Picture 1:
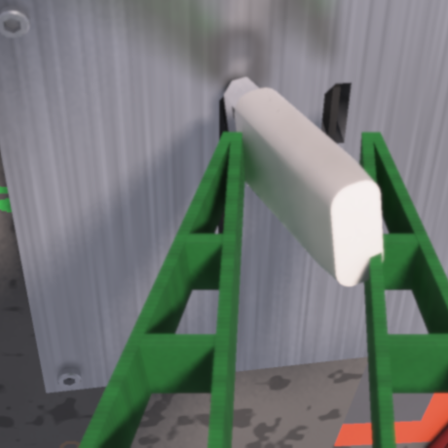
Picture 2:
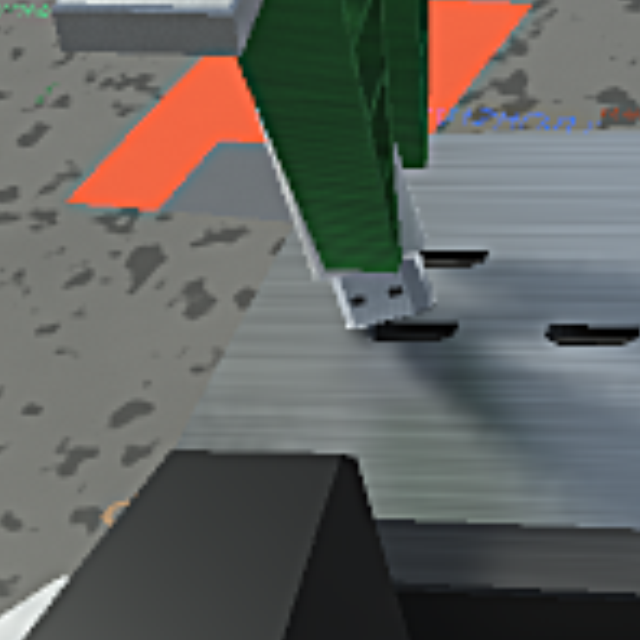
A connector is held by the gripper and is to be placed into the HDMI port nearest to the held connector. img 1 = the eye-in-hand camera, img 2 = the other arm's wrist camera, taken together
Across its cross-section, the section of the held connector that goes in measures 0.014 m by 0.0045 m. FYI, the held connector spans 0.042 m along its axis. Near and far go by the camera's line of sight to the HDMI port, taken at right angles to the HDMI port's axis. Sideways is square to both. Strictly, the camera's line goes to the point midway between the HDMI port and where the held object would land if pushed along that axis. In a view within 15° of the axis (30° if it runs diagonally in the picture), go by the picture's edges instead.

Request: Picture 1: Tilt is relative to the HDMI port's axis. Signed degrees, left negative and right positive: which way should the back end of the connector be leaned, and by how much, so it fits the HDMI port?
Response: -18°
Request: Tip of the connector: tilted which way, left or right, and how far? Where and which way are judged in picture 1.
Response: 18° to the left
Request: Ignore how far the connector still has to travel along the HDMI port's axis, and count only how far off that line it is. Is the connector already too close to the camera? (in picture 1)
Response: Yes
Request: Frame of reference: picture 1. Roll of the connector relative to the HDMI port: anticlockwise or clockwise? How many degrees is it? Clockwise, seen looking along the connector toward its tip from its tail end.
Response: 4° anticlockwise
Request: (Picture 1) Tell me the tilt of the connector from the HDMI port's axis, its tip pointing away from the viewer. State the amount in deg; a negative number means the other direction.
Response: 12
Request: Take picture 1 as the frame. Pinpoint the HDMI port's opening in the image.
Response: (232, 121)
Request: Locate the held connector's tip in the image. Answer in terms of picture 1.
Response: (238, 115)
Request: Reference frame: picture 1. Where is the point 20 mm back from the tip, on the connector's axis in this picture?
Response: (288, 165)
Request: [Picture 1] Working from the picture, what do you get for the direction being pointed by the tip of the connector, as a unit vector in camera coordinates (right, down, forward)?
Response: [-0.45, -0.37, 0.81]
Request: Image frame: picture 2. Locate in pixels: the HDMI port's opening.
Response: (410, 332)
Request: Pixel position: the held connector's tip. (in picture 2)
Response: (390, 317)
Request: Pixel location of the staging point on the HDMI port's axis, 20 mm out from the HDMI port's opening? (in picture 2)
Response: (385, 222)
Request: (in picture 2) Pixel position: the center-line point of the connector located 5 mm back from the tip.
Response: (379, 286)
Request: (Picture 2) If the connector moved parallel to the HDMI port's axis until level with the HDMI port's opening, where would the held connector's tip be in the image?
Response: (393, 328)
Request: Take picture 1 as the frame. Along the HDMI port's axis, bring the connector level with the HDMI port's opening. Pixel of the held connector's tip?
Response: (237, 107)
